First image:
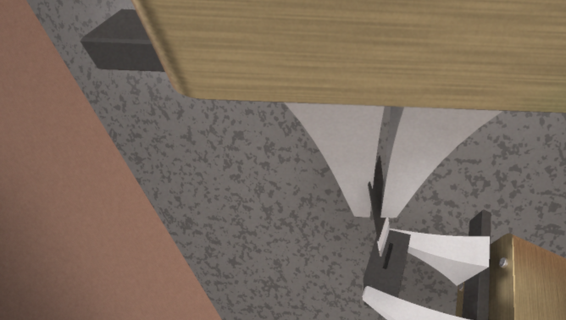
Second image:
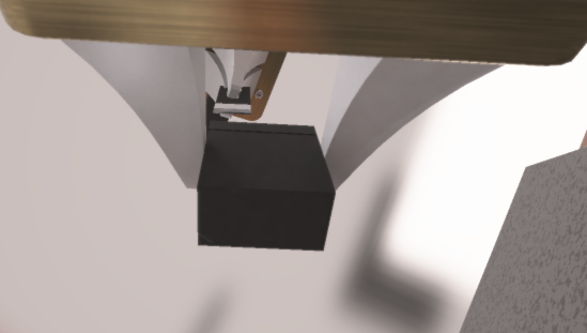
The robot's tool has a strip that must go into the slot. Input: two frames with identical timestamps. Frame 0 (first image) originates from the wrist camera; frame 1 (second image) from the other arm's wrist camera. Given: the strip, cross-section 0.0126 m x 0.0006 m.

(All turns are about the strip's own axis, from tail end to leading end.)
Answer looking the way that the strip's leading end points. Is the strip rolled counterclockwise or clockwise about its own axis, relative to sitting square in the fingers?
clockwise
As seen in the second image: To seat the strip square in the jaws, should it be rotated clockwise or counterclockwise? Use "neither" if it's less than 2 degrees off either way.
clockwise
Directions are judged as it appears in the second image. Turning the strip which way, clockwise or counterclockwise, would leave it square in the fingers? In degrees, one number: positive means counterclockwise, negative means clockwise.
-16
